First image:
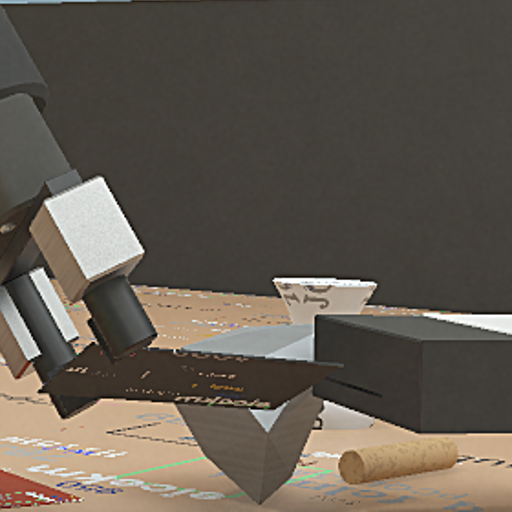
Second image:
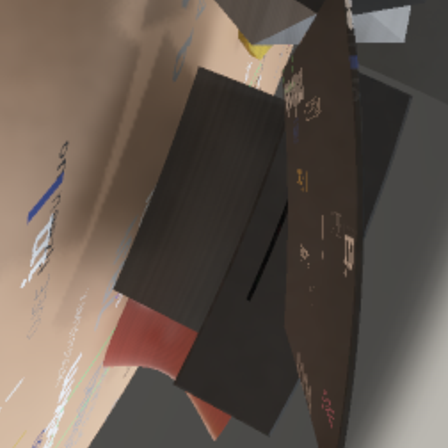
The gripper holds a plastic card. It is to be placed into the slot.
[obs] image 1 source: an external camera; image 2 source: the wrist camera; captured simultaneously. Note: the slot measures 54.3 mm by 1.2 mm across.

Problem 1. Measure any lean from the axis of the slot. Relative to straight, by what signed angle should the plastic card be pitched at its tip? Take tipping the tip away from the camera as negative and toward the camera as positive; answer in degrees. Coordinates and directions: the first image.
+4°

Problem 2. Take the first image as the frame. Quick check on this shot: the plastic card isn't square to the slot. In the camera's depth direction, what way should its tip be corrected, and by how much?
Toward the camera, 4°

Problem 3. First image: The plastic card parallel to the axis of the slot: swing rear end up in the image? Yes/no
no

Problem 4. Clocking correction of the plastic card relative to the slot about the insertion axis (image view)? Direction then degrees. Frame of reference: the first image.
CW 23 deg

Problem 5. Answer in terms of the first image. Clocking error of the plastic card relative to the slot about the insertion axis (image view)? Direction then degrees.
CCW 23 deg

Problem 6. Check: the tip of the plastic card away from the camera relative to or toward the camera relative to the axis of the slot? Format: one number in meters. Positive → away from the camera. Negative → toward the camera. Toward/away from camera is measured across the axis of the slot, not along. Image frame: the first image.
-0.0021

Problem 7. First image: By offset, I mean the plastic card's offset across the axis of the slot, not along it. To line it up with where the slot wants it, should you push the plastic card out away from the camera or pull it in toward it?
Push out
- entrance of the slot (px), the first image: (348, 385)
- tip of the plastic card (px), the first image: (307, 388)
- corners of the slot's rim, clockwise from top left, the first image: (319, 374), (381, 394), (381, 398), (319, 377)
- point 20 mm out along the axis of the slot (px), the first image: (294, 386)
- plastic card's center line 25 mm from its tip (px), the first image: (239, 382)
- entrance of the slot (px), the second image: (292, 193)
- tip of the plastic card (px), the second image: (289, 199)
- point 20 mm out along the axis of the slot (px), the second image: (295, 189)
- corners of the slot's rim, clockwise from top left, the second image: (325, 88), (330, 90), (252, 297), (247, 295)
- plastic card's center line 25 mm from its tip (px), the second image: (301, 206)
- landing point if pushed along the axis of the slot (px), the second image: (287, 201)
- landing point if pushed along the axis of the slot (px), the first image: (351, 387)
